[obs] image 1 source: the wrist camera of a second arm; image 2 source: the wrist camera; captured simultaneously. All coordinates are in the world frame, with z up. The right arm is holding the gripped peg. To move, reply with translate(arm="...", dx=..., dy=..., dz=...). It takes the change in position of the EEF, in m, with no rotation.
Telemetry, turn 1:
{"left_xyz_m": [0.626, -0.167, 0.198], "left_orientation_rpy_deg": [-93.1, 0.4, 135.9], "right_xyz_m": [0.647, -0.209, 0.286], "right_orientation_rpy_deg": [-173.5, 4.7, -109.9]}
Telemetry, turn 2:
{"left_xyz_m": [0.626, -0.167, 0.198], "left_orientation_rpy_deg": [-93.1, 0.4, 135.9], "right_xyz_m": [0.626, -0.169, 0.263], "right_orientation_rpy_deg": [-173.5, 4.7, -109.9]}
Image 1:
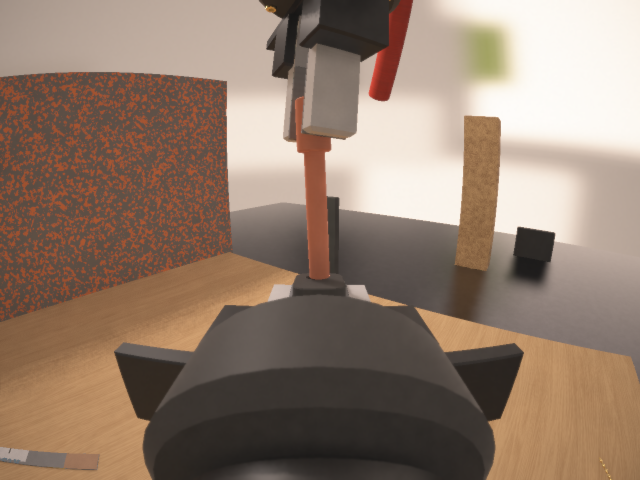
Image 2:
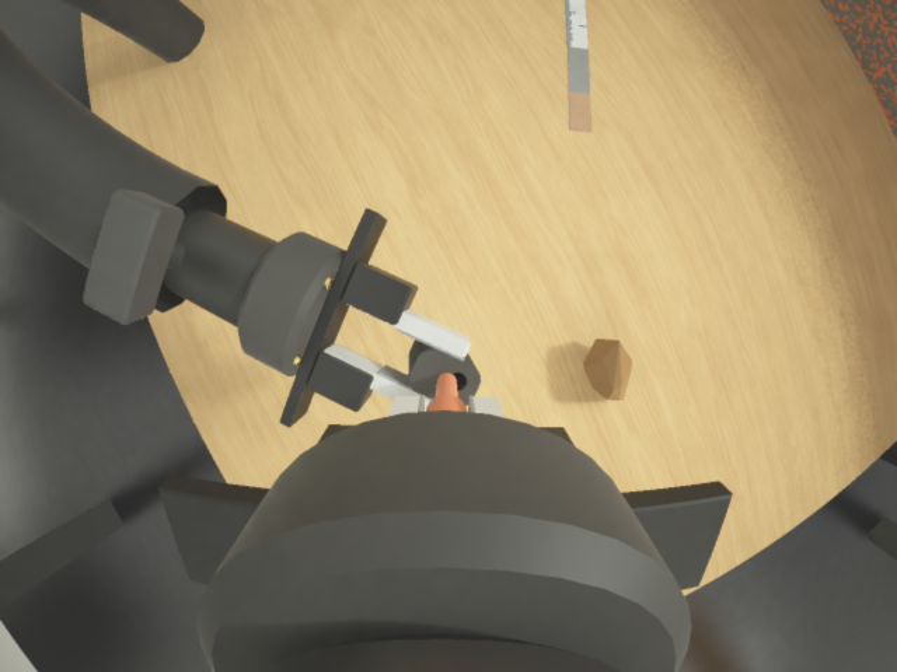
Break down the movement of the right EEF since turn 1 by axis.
[-0.021, 0.040, -0.023]
